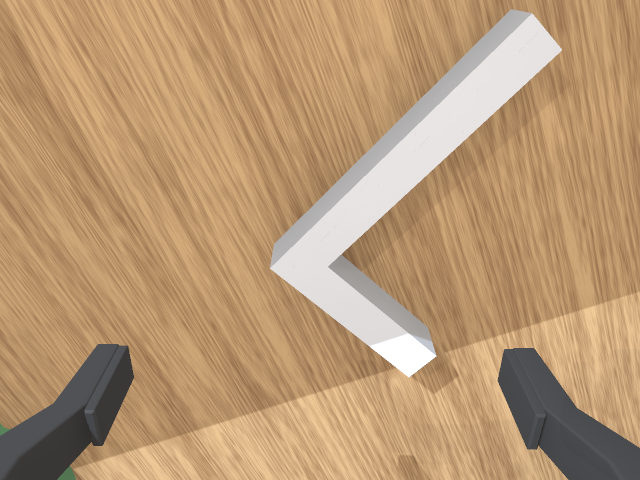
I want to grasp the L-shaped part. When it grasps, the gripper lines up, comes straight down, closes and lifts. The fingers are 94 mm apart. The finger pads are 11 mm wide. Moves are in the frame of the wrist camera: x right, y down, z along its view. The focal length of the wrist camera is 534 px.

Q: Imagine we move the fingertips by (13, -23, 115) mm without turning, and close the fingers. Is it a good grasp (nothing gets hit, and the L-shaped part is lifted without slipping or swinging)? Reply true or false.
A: true

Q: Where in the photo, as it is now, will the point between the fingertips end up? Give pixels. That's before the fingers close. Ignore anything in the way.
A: (346, 257)

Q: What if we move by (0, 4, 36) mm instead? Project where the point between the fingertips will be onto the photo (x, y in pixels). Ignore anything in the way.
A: (317, 350)

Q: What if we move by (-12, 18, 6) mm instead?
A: (271, 425)

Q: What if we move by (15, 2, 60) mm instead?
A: (359, 329)

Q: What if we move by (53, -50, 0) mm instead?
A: (523, 166)

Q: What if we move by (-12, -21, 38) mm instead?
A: (281, 270)

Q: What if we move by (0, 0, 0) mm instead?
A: (317, 362)
